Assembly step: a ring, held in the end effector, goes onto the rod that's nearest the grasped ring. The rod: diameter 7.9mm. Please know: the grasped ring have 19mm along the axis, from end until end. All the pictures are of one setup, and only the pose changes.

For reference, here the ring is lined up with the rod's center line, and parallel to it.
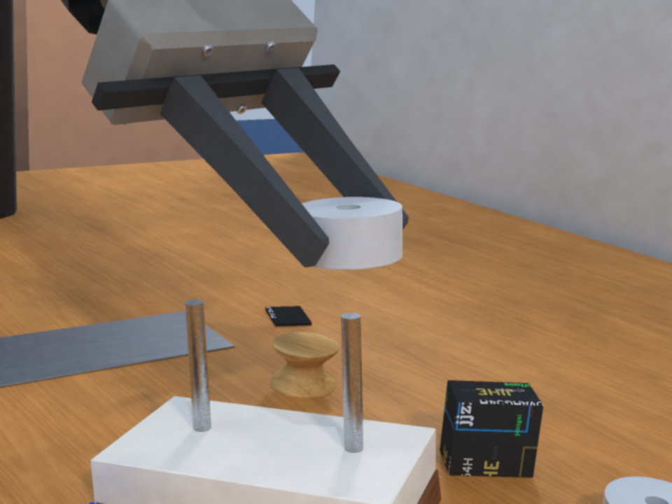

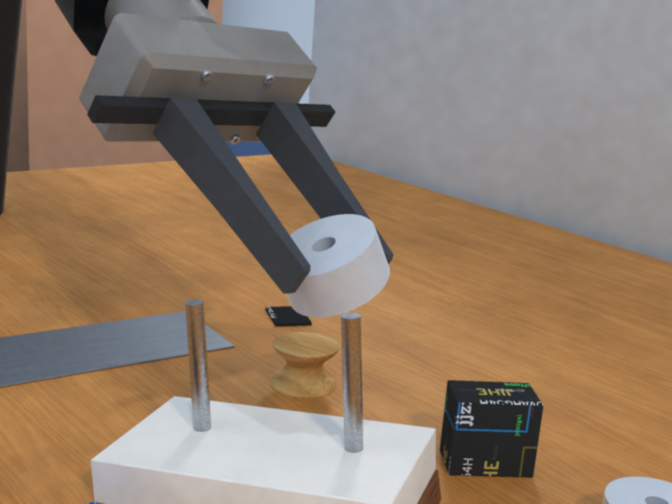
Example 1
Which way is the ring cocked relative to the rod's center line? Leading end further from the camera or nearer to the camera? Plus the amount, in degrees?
further, 17°

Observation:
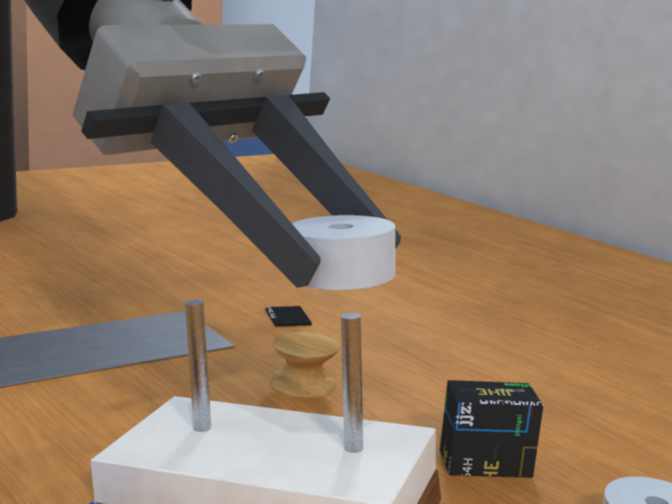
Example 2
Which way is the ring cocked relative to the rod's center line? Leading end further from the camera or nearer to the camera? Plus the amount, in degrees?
0°

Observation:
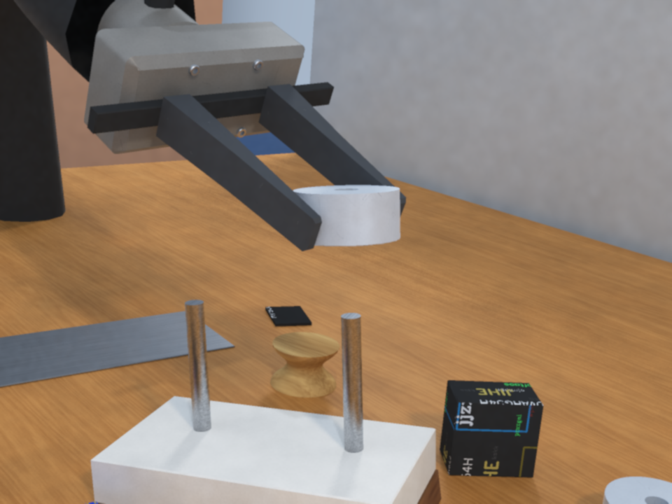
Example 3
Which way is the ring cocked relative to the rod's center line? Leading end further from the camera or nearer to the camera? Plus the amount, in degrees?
nearer, 6°

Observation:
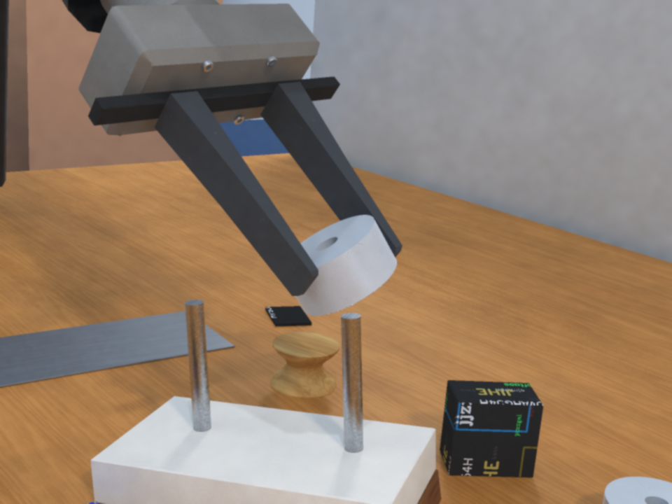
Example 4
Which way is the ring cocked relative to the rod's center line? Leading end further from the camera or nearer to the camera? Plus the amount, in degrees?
further, 6°

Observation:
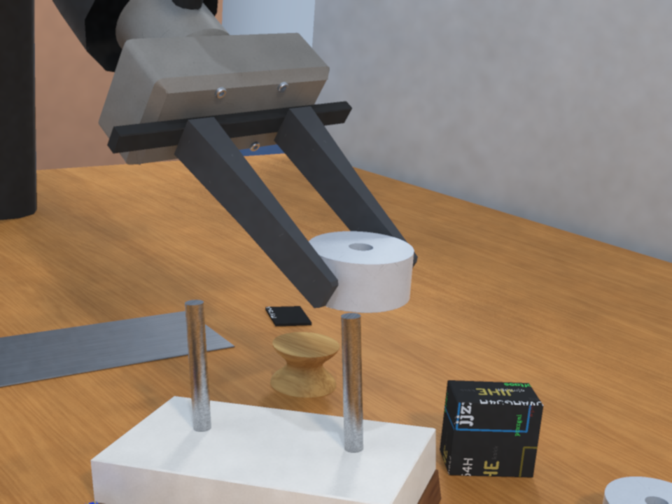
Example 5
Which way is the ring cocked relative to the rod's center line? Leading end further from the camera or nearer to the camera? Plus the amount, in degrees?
further, 4°

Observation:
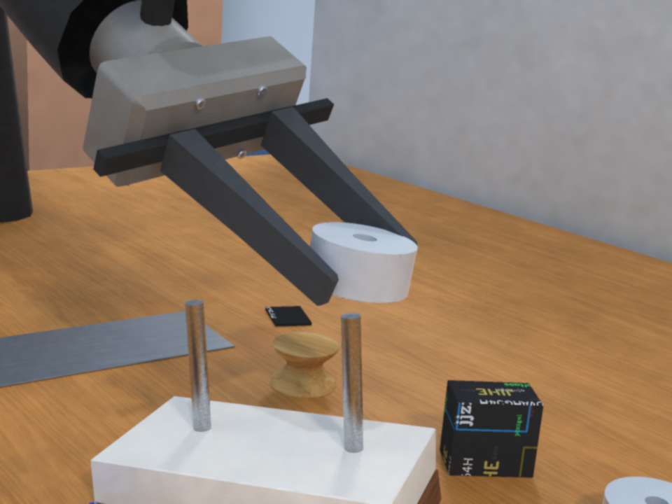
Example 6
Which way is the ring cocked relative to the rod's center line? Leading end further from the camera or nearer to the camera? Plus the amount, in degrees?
further, 1°

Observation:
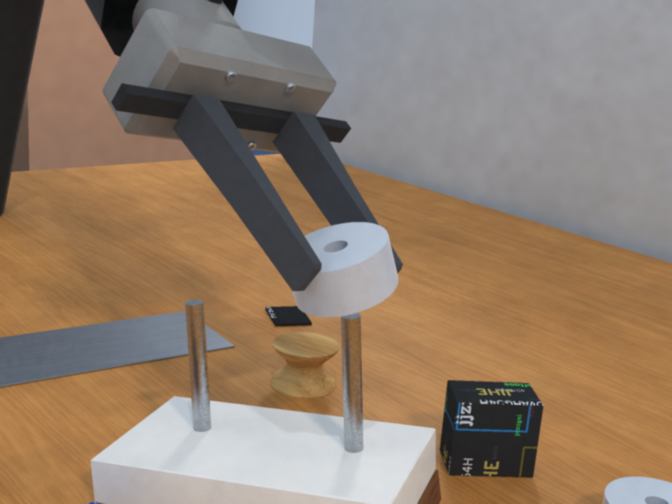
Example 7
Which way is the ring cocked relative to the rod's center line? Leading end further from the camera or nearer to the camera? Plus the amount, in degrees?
further, 11°
